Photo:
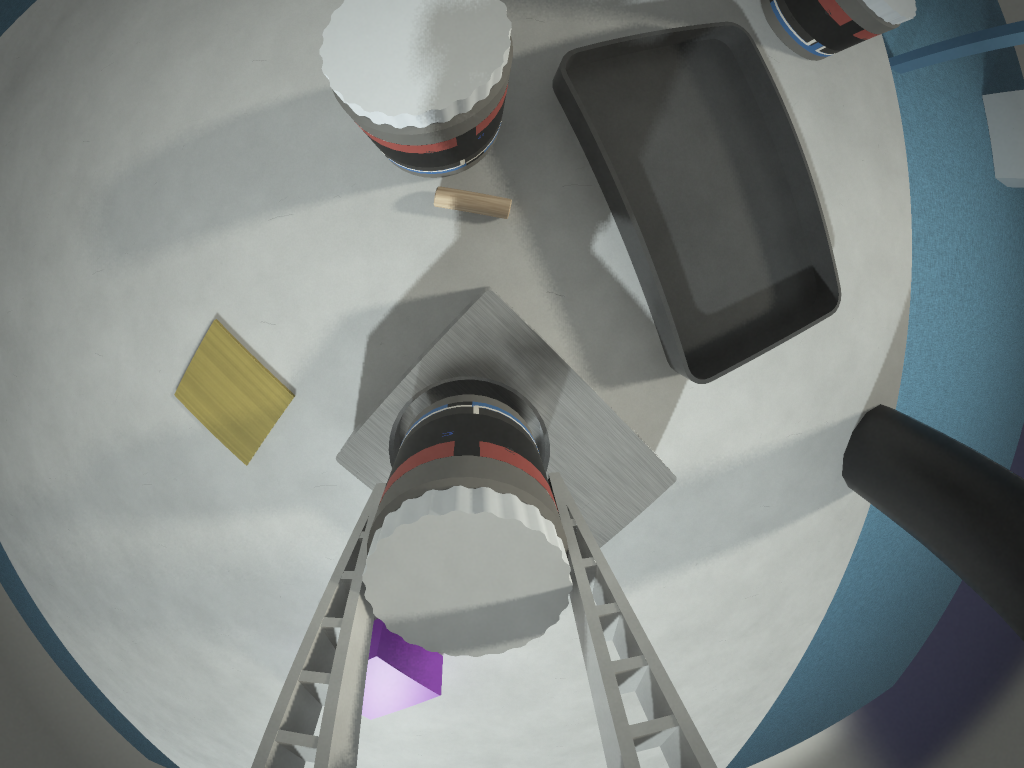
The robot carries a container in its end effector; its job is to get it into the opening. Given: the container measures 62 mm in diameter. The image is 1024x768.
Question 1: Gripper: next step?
It's lined up and straight, so push it straight in.
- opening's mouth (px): (469, 455)
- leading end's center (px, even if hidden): (469, 457)
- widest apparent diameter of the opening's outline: 152 px
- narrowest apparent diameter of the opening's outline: 137 px
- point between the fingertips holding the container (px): (468, 492)
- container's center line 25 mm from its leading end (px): (468, 484)
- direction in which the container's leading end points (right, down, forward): [-0.08, -0.28, 0.96]
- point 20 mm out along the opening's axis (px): (468, 475)
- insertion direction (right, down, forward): [-0.08, -0.28, 0.96]
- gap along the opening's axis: 1.6 mm
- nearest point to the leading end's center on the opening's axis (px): (469, 456)
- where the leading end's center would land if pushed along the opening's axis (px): (469, 455)
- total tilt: 0°
